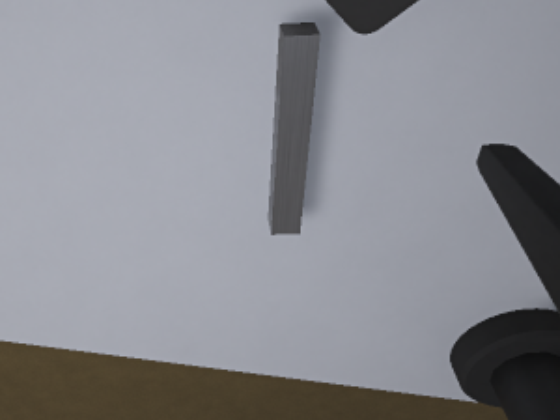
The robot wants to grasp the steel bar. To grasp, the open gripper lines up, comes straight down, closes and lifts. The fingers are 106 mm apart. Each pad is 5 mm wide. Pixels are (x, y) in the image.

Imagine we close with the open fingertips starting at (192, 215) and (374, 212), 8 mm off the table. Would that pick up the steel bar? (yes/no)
yes
